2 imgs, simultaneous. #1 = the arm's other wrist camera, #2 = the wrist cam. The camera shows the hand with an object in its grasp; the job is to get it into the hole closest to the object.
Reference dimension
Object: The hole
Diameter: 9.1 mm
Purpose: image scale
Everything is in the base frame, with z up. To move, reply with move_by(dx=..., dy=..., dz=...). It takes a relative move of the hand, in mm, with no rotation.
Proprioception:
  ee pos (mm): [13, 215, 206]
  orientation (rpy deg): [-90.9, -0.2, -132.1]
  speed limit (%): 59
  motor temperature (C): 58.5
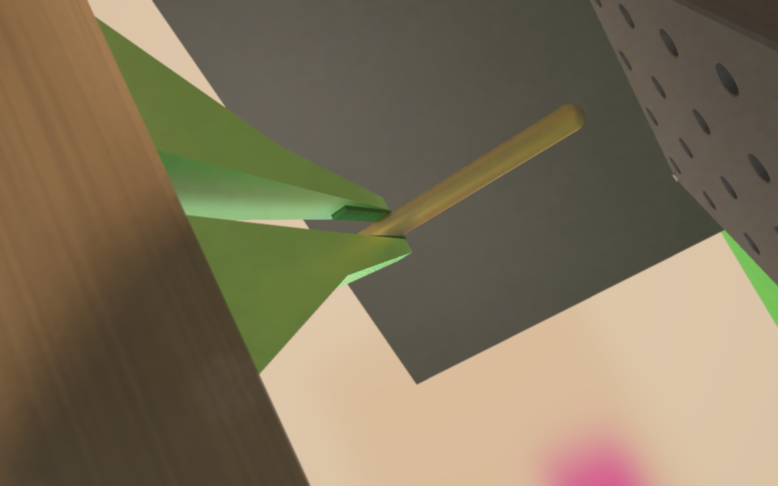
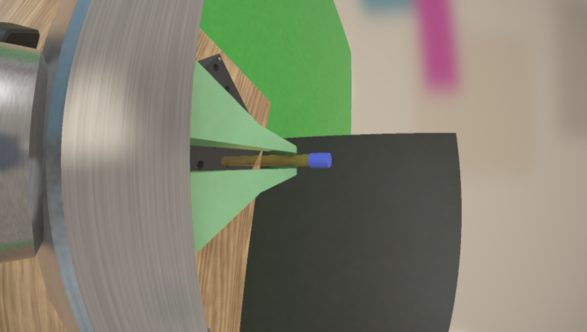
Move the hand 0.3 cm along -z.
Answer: move_by(dx=0, dy=0, dz=-3)
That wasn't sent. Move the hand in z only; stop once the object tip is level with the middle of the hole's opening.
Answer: move_by(dx=0, dy=0, dz=-28)
